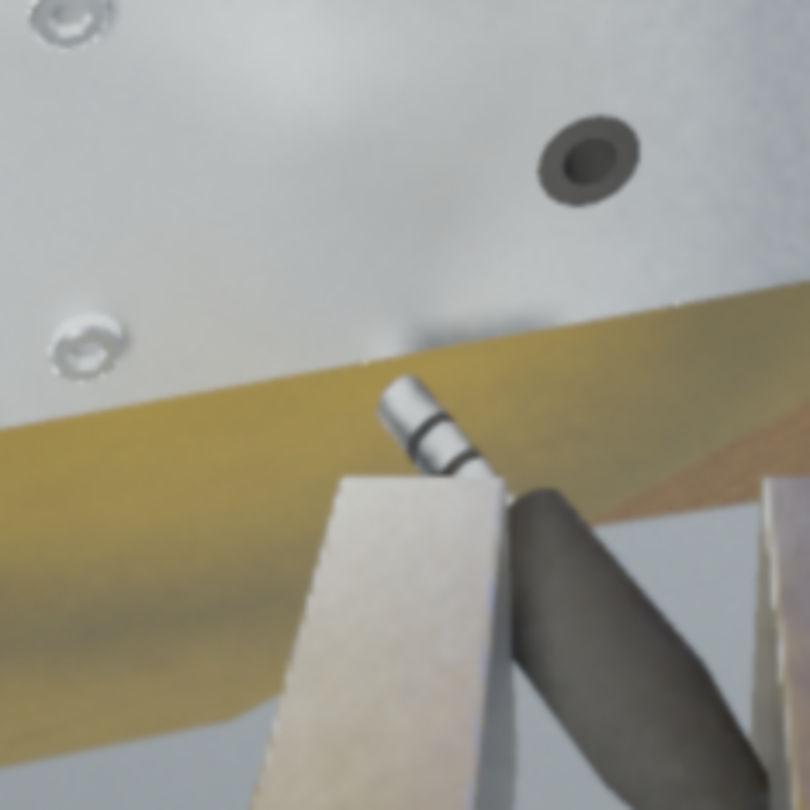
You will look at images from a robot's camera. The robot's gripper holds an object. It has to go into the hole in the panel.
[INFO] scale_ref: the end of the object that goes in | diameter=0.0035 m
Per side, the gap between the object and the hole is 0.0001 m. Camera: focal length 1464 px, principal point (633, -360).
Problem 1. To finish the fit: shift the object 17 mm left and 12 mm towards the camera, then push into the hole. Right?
No. That move goes the wrong way. Tilt the object's back end 20 degrees left and 6 degrees towards the camera, pivoting on its leading end. Move the object 17 mm right and 12 mm towards the camera. Then push it straight in.
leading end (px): (396, 394)
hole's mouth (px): (589, 161)
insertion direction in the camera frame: [-0.31, -0.32, 0.90]
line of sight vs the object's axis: 53 degrees
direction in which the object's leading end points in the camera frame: [-0.63, -0.28, 0.72]
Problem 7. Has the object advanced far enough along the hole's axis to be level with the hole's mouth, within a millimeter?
yes
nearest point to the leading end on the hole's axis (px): (592, 166)
